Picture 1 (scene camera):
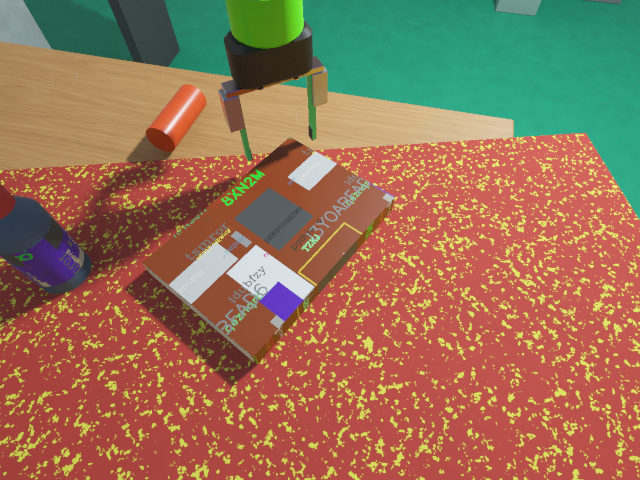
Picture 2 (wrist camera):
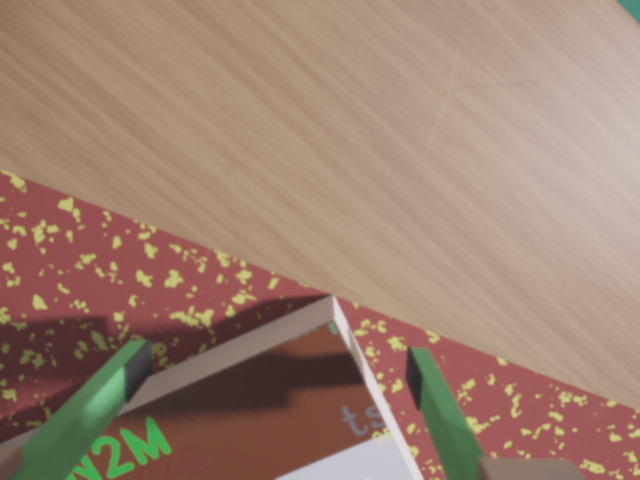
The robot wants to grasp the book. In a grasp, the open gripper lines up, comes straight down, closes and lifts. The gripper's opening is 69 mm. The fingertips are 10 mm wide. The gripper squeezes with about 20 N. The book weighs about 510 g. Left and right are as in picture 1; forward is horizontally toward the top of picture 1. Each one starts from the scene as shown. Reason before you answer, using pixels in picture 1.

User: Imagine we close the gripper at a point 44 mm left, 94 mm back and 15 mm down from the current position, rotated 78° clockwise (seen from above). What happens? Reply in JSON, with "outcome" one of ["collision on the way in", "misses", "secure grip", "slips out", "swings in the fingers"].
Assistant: Open fingertips: (217, 204) and (252, 250)
Their height above the table: 7 mm
Way in: a finger hits the book at (254, 239).
Answer: {"outcome": "collision on the way in"}

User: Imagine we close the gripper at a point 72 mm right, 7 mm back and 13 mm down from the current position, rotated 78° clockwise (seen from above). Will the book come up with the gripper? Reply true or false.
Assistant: Open fingertips: (328, 142) and (367, 179)
Their height above the table: 9 mm
Way in: clear.
Between the pads: nothing. They close 8 mm to the side of it.
Answer: false
